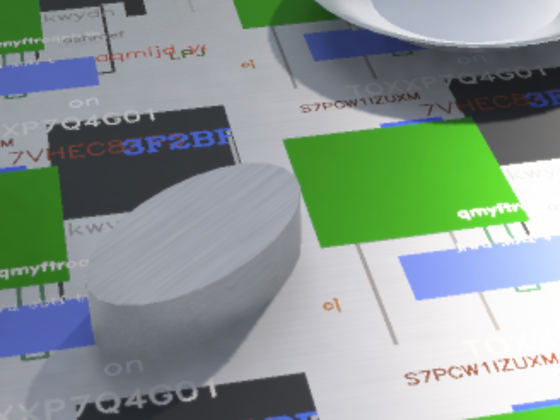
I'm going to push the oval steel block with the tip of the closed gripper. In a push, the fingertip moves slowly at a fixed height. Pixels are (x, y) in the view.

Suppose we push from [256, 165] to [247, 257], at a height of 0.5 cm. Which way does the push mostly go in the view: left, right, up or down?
down

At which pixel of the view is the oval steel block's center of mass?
[199, 256]

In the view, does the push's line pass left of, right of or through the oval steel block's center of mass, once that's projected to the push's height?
Right of it

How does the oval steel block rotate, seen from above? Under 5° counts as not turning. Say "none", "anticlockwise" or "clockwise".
clockwise
